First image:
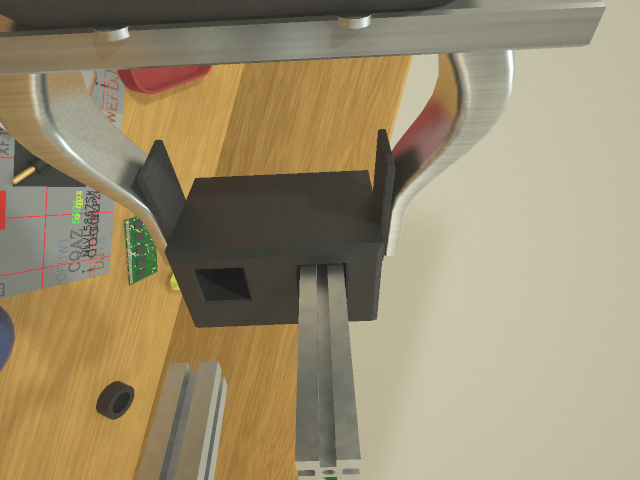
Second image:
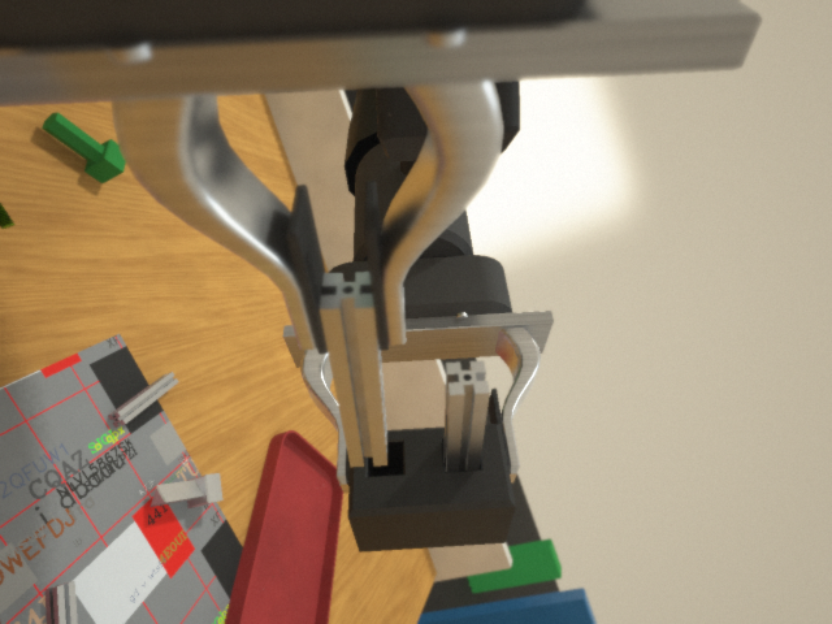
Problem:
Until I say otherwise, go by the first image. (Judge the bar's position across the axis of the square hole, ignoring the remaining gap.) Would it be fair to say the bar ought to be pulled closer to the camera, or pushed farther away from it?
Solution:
pulled

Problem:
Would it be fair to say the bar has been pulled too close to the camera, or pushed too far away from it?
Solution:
pushed

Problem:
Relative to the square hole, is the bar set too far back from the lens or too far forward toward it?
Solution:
Too far back from the lens, 7.5 mm.
